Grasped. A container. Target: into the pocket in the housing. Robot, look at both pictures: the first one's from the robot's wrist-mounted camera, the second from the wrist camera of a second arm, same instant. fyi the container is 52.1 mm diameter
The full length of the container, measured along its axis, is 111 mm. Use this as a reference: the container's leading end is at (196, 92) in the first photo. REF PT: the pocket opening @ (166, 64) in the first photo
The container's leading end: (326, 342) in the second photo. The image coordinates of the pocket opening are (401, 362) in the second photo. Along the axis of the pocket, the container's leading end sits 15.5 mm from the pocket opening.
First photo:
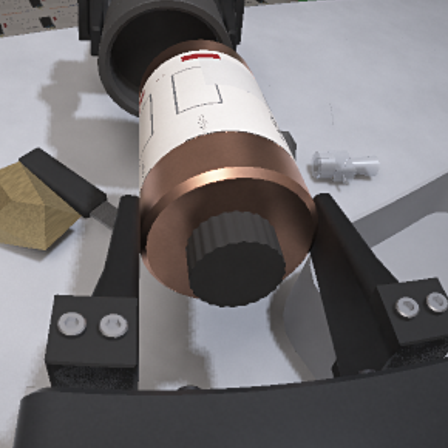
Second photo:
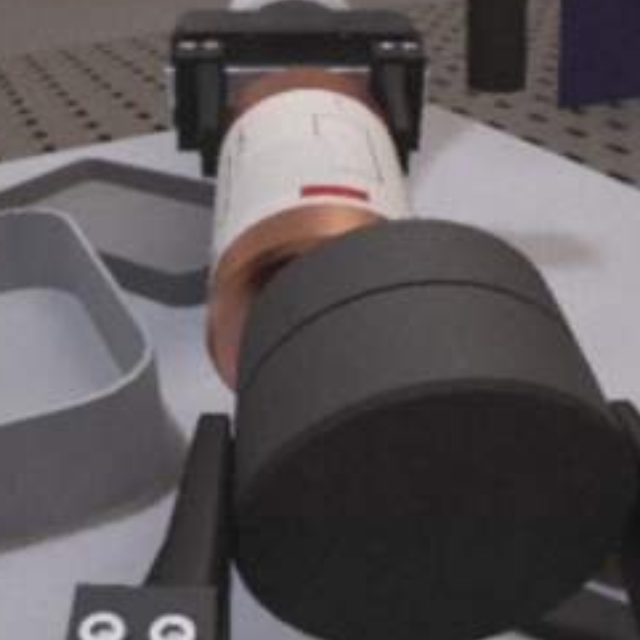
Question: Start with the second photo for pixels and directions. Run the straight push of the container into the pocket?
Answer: No. Tilt the container's back end 3° away from the camera, pivoting on its leading end. Move the container 0.015 m right and 0.003 m towards the camera. Then push it straight in.
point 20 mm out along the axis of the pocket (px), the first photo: (168, 84)
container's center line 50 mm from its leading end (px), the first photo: (210, 152)
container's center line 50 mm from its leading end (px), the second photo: (313, 222)
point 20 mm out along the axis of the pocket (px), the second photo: (389, 306)
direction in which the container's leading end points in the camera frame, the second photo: [0.01, 0.54, -0.84]
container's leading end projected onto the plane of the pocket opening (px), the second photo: (331, 388)
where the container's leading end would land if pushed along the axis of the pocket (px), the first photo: (193, 76)
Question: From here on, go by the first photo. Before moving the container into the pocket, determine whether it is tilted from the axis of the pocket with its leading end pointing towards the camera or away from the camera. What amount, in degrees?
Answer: away, 3°
